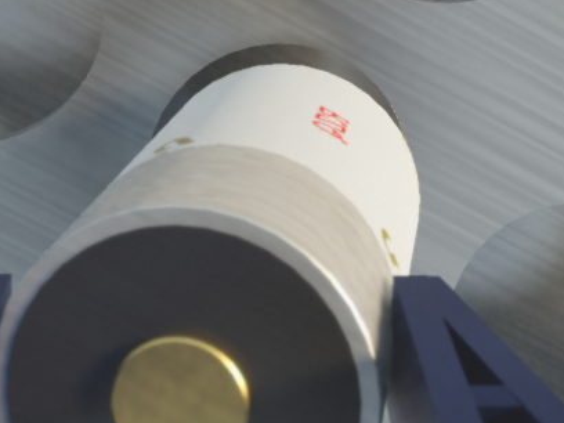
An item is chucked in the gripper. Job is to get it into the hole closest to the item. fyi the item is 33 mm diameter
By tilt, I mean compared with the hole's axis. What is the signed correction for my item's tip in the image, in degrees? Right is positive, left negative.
-11°
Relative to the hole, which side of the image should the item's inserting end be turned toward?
Left
